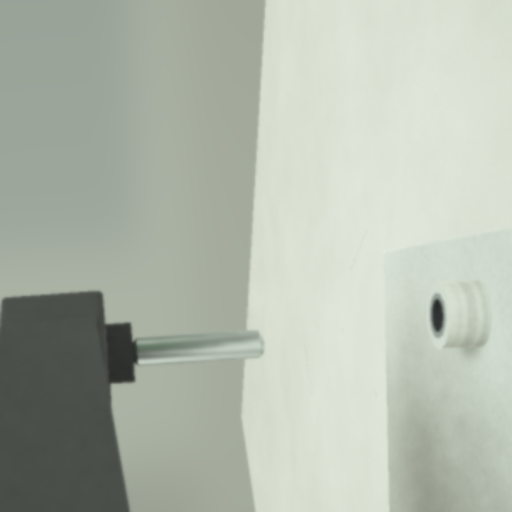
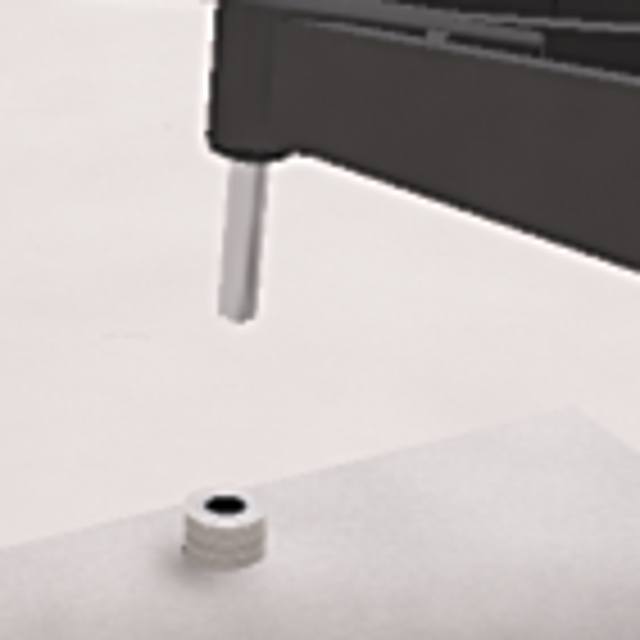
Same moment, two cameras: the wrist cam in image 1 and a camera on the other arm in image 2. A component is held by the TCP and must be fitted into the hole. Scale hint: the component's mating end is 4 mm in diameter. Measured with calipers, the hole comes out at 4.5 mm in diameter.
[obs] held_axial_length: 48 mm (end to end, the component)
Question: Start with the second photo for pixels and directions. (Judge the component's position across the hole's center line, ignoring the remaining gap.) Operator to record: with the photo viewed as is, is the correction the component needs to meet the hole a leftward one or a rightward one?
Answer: Leftward
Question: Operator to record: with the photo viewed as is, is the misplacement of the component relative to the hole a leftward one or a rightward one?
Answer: Rightward
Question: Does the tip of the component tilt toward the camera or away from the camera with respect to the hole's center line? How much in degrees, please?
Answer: 0°
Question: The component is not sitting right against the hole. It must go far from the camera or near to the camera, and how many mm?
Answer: Far from the camera, by 3 mm.
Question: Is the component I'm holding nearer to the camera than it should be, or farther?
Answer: It's nearer than it should be.
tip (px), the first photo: [262, 343]
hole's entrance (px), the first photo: [437, 315]
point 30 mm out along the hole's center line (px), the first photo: [211, 323]
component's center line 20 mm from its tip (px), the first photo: [118, 353]
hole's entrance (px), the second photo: [226, 505]
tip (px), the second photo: [236, 317]
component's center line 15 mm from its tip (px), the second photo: [248, 175]
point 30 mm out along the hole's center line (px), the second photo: [231, 238]
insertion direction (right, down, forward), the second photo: [-0.02, 0.82, 0.57]
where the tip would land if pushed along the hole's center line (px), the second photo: [232, 520]
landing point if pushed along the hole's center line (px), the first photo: [435, 338]
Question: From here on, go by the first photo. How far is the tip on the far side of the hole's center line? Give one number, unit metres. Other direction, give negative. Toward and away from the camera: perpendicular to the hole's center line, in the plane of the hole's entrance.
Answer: +0.001
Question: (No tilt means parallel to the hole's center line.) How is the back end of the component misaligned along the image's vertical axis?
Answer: Tilted down
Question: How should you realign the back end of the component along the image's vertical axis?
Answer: Tilt it up
